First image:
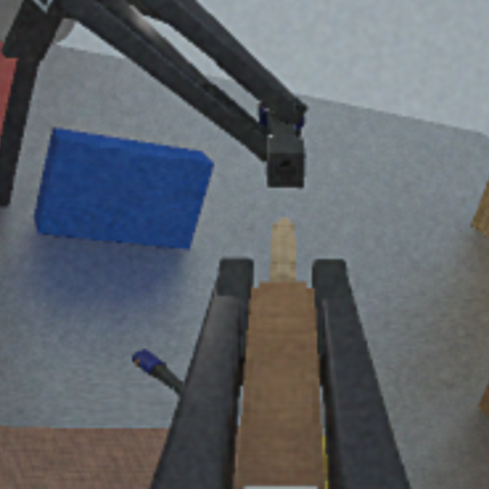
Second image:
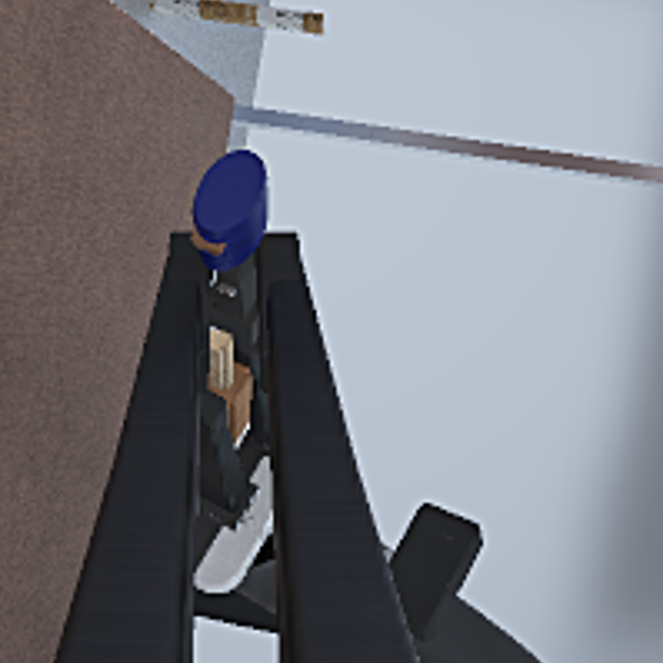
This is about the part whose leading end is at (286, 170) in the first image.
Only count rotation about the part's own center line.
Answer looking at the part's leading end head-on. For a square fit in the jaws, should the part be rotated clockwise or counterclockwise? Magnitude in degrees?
Clockwise, 27.4°
